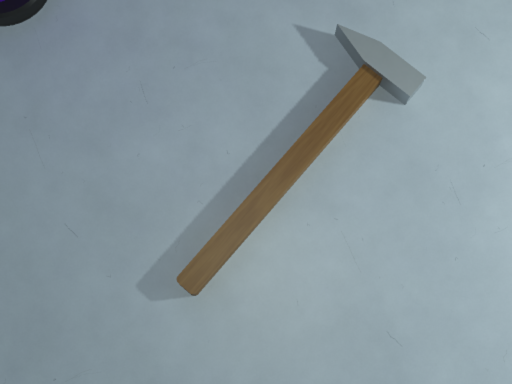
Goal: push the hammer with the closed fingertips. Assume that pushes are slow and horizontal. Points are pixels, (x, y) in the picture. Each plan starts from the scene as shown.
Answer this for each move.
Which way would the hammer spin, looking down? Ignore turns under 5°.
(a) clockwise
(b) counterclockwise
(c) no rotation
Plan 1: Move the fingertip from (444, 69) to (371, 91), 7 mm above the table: a
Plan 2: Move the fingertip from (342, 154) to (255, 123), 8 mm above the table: a
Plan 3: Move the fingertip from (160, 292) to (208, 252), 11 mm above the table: c
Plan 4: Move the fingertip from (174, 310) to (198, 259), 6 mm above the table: c
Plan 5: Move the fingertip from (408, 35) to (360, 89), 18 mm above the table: c
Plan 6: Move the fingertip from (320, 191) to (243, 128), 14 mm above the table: a
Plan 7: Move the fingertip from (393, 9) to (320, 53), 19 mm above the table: b
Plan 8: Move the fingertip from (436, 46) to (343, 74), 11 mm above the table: b
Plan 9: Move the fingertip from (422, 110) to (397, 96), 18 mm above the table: c
